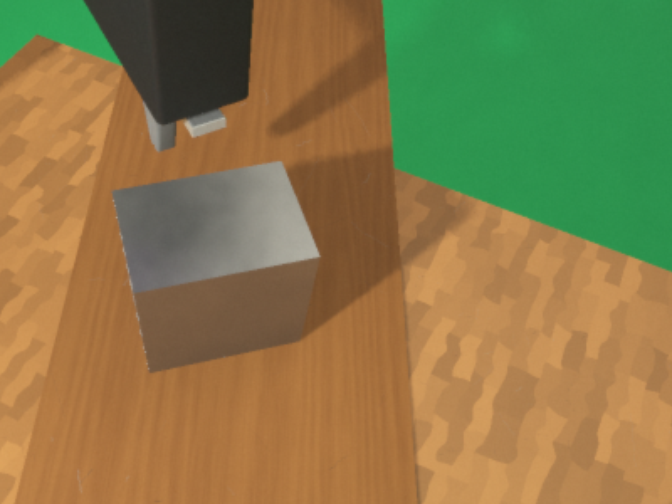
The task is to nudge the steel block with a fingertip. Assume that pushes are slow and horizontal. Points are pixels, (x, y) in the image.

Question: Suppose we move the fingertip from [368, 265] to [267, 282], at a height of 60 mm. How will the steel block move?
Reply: It slides, and turns clockwise by about 15° (seen from above).
